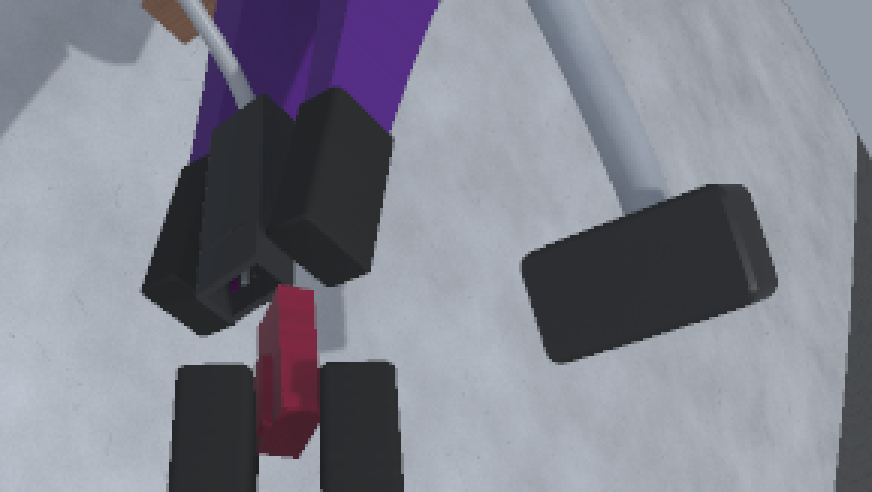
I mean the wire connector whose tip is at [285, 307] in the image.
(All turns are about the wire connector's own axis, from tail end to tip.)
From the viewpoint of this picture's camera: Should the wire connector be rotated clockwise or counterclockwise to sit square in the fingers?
counterclockwise
